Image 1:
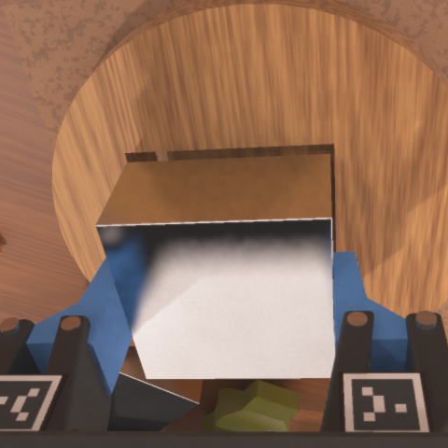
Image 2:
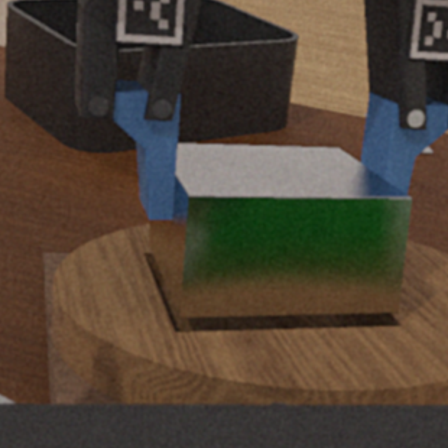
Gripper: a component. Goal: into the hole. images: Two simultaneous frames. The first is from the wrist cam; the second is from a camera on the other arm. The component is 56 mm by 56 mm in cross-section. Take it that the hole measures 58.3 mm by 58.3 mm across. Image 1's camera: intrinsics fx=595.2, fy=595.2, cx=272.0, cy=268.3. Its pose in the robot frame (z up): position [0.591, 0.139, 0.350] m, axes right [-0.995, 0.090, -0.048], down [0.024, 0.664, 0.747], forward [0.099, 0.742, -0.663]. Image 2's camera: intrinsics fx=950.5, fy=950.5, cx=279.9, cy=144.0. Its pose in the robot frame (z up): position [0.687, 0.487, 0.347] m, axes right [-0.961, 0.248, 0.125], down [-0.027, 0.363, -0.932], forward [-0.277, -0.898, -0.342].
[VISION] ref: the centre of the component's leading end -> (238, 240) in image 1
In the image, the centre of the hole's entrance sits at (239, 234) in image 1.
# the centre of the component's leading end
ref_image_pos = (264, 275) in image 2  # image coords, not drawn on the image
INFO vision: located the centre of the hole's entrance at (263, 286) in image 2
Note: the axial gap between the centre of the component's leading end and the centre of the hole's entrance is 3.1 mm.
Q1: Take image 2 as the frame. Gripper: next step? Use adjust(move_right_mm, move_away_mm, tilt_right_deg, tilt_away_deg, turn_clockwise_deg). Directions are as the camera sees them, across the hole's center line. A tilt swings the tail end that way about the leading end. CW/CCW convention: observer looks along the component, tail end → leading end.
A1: adjust(0.0, 0.0, 0, 0, 0)
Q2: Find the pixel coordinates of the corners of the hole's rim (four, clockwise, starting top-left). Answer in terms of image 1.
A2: (124, 153), (334, 143), (337, 302), (165, 305)
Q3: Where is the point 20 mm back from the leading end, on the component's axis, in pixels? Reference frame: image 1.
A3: (231, 283)
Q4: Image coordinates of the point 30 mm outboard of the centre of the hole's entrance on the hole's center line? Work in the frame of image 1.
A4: (228, 300)
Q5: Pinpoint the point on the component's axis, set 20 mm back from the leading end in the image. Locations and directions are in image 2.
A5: (270, 205)
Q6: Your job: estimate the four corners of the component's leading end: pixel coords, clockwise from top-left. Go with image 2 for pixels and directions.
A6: (148, 243), (329, 243), (398, 312), (179, 318)
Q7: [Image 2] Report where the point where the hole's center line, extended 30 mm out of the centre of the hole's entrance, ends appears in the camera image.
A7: (272, 180)
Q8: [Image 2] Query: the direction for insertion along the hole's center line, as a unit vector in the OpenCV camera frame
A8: [-0.09, 0.98, 0.20]
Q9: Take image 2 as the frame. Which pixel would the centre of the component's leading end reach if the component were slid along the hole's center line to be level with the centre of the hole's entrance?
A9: (263, 286)
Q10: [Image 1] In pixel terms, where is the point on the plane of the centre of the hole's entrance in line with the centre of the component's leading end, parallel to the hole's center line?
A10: (239, 234)
